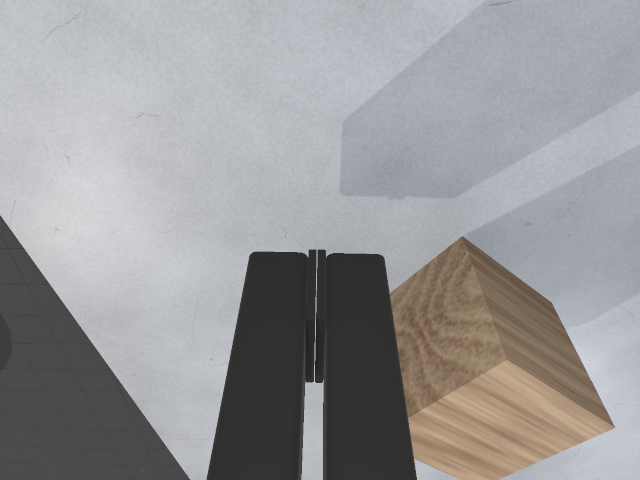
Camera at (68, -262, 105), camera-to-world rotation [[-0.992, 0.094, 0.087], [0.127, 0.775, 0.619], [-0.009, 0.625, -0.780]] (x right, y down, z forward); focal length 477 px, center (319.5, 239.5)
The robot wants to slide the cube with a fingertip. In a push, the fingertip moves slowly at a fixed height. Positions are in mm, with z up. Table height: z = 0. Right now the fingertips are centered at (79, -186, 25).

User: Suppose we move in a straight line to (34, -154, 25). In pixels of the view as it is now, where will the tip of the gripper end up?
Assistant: (499, 355)

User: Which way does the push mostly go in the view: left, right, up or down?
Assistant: right

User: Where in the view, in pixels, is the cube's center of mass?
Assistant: (470, 363)

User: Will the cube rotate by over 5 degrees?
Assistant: Yes

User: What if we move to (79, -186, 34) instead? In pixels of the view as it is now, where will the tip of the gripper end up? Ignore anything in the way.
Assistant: (315, 313)
